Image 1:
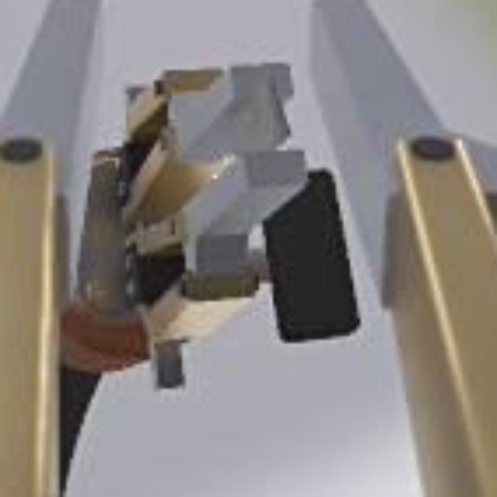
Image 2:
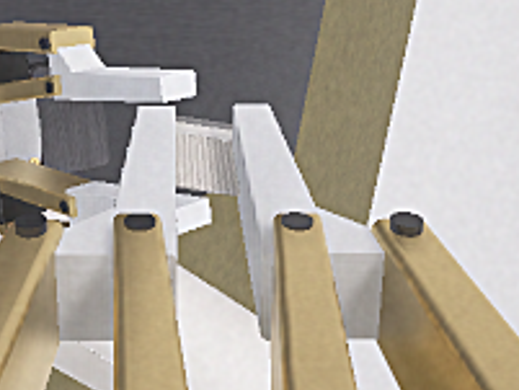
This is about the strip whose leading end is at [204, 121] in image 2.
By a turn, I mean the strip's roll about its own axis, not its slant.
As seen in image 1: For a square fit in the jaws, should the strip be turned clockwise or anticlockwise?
clockwise
